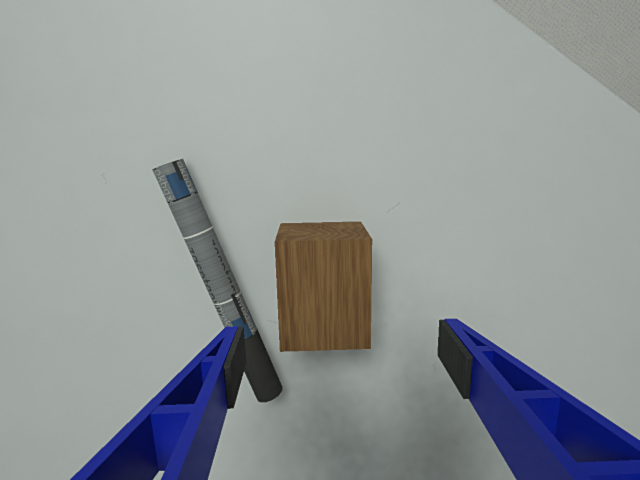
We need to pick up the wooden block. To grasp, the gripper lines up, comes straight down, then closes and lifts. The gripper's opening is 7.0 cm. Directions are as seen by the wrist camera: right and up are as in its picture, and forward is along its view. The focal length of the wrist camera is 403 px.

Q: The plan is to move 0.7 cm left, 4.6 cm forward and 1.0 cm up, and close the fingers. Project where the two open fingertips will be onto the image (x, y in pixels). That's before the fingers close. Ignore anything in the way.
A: (247, 297) and (394, 292)

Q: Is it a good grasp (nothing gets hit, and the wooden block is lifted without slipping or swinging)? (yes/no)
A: yes
